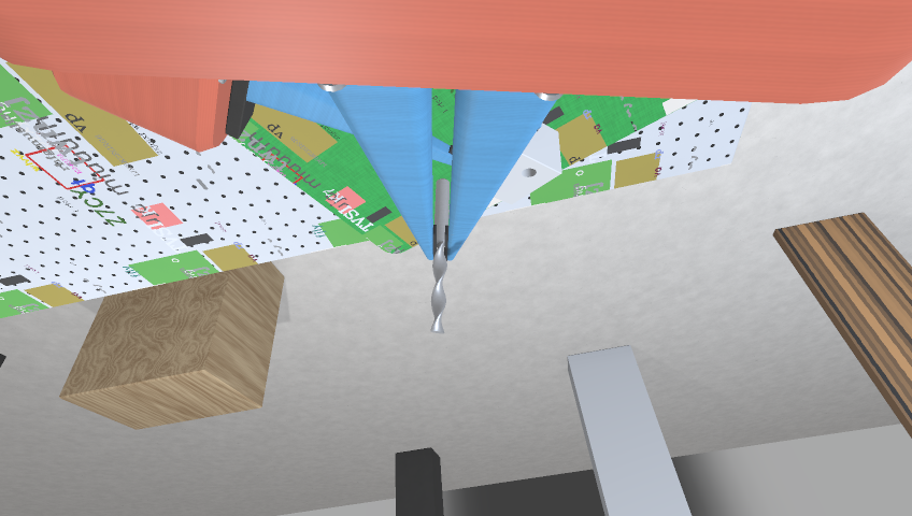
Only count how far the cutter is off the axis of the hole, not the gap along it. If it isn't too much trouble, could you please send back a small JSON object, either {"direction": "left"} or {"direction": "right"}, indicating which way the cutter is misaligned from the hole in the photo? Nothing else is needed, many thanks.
{"direction": "left"}
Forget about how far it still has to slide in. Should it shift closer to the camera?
Yes
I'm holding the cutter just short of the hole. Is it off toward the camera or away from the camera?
It's off away from the camera.
